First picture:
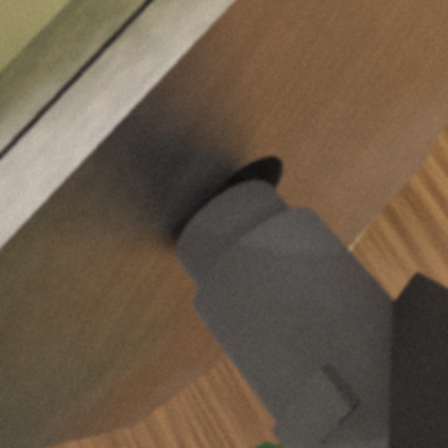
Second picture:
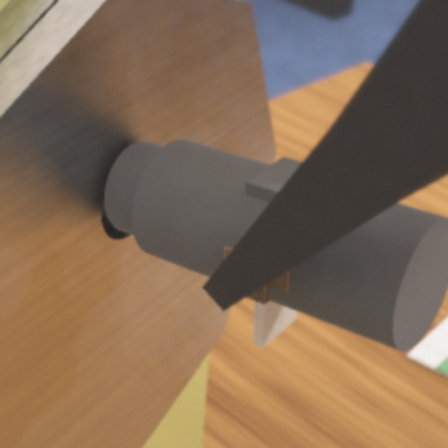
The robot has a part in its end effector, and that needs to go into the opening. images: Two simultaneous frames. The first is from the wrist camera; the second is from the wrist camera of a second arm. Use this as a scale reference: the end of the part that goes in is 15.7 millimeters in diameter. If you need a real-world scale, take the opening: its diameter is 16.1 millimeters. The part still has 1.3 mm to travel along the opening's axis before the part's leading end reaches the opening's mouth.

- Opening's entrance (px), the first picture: [237, 202]
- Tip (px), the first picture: [224, 221]
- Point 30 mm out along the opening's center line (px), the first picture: [390, 363]
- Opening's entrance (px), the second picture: [131, 193]
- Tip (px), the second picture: [132, 185]
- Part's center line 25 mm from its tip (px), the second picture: [258, 228]
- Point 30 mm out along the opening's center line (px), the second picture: [283, 254]
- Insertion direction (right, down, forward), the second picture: [-0.80, -0.35, 0.50]
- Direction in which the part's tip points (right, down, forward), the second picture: [-0.78, -0.30, 0.55]
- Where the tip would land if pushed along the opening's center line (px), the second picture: [126, 182]
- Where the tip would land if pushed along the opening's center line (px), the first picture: [218, 214]
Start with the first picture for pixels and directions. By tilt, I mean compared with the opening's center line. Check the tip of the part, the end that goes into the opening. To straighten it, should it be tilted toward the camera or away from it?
Toward the camera
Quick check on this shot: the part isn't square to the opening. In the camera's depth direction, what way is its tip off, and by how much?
Away from the camera, 3°
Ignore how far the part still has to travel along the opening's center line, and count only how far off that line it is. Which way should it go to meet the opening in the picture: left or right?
Right
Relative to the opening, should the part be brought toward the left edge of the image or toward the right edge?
It should be brought toward the right edge.
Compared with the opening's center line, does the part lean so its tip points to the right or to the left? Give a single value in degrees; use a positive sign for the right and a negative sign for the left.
3
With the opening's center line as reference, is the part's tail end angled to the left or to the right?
Left
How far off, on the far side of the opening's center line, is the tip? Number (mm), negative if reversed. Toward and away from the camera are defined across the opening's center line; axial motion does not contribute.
-1.6
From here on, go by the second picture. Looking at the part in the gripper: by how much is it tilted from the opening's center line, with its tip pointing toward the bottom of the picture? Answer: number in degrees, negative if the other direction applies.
2
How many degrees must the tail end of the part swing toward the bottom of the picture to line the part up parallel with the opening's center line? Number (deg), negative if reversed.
2
